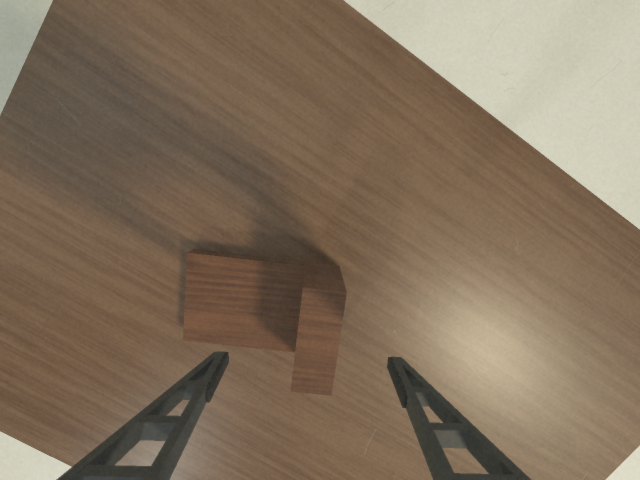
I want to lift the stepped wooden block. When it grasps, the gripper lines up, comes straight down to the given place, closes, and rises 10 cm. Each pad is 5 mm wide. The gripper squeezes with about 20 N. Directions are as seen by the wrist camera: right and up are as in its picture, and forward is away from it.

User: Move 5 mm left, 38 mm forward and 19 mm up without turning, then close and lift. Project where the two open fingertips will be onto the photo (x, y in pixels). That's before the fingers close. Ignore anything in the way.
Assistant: (240, 295) and (363, 299)

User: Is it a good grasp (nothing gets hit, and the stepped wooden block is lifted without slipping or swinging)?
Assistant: Yes.
